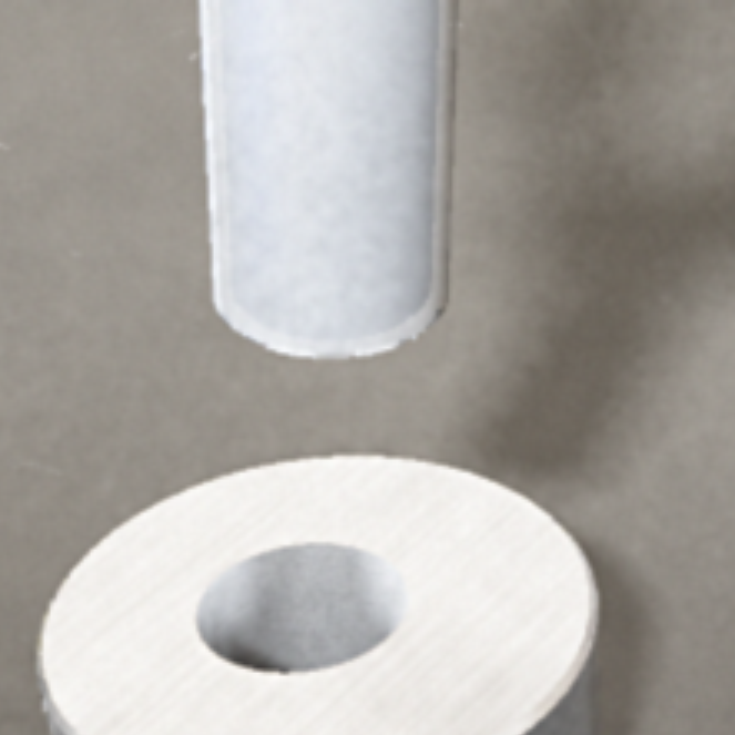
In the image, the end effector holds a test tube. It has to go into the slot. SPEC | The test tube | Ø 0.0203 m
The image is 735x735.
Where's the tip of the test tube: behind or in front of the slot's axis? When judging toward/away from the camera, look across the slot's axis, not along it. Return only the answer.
In front
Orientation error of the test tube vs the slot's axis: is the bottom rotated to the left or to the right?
Left
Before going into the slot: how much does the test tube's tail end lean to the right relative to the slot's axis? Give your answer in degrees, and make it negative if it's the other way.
6
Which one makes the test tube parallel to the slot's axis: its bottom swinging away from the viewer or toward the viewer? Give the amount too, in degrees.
0°
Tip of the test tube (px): (331, 304)
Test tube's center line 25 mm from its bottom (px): (329, 17)
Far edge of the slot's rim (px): (294, 544)
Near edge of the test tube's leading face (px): (340, 357)
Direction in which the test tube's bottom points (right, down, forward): [0.01, 0.75, 0.66]
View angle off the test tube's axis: 62°
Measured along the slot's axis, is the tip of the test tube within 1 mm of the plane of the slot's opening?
No
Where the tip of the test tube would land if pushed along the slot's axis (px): (369, 607)
